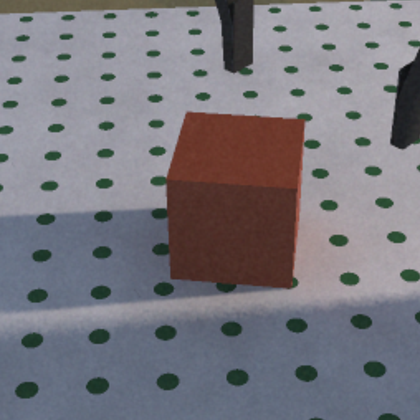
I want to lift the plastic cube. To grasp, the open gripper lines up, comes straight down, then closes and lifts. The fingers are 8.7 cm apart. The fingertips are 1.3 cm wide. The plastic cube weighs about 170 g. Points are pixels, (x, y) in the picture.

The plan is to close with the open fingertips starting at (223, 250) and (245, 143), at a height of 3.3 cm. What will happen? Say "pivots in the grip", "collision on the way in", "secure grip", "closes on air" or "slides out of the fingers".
secure grip
